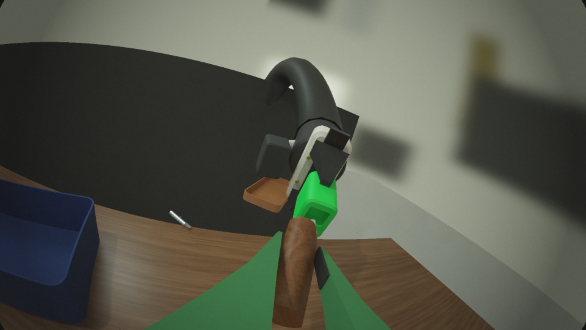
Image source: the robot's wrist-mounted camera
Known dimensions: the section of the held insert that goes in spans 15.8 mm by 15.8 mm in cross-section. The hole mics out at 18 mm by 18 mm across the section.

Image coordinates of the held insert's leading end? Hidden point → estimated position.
(306, 226)

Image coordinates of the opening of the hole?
(315, 217)

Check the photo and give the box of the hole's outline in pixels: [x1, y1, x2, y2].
[301, 206, 330, 227]

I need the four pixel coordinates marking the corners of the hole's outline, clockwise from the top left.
(310, 206), (330, 213), (320, 227), (301, 220)

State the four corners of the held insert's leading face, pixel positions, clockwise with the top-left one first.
(295, 218), (315, 219), (316, 233), (297, 231)

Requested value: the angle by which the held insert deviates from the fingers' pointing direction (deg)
31

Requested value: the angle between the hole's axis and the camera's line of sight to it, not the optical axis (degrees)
44

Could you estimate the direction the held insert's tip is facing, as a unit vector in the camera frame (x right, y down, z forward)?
[0.21, -0.49, 0.85]

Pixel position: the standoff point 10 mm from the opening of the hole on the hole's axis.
(315, 225)

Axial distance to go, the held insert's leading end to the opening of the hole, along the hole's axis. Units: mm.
12.2 mm

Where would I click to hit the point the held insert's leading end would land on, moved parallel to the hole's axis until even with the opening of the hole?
(307, 215)

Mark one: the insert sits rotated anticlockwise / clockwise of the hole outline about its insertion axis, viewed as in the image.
anticlockwise

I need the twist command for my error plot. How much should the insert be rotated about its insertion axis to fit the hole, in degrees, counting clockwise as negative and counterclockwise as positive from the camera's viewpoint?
-29°

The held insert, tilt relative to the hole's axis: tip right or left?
right

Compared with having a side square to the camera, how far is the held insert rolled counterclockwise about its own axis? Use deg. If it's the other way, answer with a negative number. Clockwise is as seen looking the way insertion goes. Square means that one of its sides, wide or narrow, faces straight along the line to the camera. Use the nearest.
+14

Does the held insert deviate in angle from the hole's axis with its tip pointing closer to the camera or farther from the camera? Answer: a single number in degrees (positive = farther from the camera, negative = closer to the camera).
0

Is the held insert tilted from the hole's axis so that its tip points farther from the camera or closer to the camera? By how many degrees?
0°

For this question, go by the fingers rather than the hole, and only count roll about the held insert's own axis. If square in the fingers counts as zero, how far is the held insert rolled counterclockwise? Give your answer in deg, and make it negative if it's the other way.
+28

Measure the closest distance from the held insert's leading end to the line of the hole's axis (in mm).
6.8
